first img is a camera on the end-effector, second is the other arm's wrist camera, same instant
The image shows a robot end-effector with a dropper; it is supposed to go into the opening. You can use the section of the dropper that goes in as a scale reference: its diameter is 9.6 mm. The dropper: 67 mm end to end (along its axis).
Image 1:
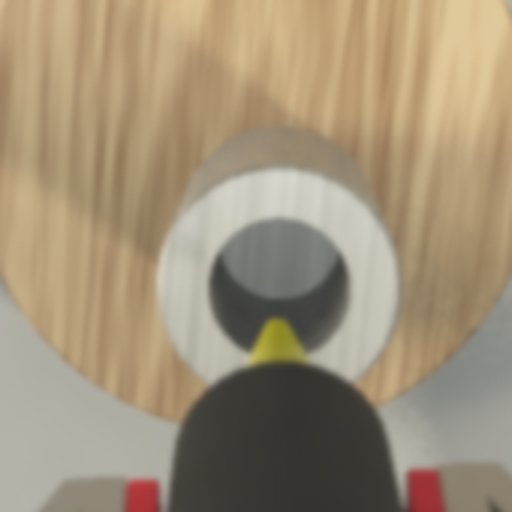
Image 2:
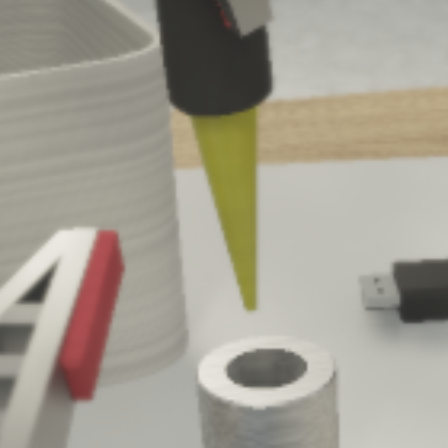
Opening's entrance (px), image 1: [279, 290]
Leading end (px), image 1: [277, 330]
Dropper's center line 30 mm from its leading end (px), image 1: [282, 453]
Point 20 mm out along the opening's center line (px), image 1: [279, 334]
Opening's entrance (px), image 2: [266, 368]
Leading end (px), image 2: [251, 308]
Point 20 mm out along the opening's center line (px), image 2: [258, 242]
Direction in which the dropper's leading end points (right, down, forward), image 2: [0.06, 0.88, 0.47]
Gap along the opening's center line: 10.0 mm
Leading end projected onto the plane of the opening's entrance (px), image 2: [255, 369]
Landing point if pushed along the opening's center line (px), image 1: [277, 308]

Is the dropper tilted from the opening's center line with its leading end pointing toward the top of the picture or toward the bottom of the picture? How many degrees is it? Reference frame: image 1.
Up, 5°

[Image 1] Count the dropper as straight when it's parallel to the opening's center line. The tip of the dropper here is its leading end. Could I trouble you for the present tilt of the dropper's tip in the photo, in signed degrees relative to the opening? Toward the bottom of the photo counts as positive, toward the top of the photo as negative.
-5°

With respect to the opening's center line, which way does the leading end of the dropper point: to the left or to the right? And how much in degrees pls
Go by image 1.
Left, 1°

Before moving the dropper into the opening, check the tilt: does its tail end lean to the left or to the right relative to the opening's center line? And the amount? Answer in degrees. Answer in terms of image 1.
Right, 1°

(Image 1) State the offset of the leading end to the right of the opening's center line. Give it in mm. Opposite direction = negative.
-0.2

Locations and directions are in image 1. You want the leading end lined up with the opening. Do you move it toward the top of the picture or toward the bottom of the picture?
Up

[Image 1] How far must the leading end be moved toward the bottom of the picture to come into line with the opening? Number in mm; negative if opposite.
-1.6
